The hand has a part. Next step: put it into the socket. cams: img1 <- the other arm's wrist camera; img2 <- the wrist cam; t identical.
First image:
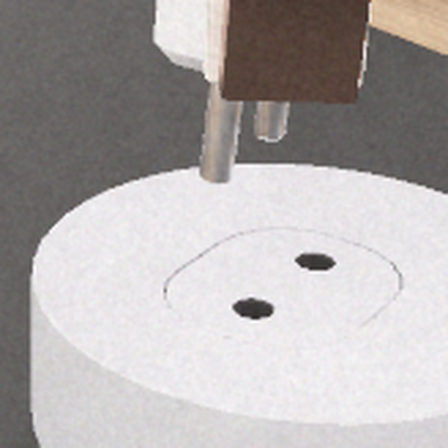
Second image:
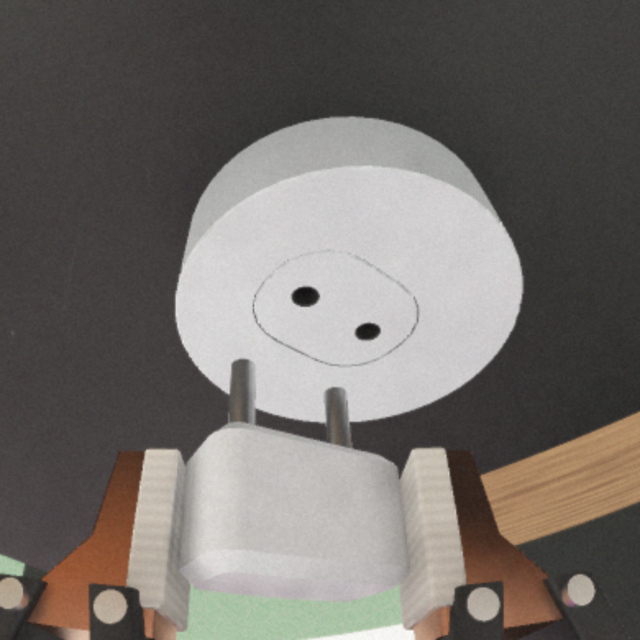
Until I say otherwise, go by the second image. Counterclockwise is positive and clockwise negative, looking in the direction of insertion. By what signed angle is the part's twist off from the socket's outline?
+8.2°
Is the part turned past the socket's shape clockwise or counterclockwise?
counterclockwise
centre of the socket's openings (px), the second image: [338, 315]
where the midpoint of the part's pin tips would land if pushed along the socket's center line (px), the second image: [288, 284]
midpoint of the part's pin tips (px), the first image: [243, 157]
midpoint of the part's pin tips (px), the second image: [291, 378]
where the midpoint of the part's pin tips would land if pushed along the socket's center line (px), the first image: [231, 320]
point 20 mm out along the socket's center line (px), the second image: [345, 383]
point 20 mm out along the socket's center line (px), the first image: [296, 163]
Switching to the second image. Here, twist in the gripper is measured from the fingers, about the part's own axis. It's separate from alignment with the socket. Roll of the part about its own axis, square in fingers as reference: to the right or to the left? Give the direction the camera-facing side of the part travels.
right
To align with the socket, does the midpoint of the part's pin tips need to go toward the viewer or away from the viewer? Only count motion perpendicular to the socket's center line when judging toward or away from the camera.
away
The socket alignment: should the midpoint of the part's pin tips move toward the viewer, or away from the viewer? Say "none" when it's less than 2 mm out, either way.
away
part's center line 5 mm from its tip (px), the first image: [247, 123]
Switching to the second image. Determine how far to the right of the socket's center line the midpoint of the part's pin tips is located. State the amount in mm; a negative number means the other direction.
-10.4
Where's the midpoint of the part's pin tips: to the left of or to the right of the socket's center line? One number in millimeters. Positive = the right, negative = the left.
-10.4
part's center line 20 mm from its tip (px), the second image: [294, 479]
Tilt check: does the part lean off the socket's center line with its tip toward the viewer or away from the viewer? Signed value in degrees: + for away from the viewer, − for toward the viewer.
-3.4
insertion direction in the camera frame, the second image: [-0.01, -0.79, 0.61]
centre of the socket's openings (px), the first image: [285, 284]
